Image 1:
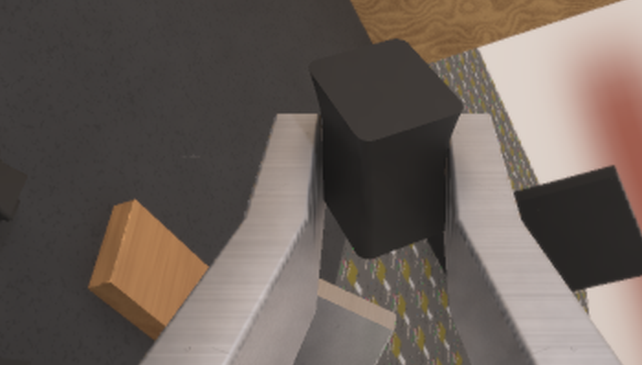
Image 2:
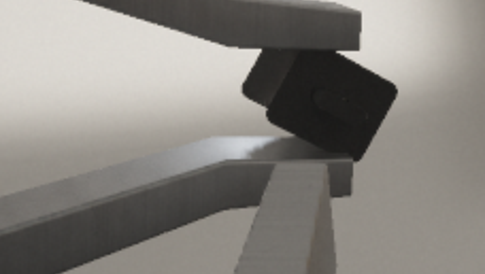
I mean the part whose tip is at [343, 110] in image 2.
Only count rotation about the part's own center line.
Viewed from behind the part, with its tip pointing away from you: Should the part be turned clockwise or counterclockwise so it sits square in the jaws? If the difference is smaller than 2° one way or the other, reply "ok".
clockwise
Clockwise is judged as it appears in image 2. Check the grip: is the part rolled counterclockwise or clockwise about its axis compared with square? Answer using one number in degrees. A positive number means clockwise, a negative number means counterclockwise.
27
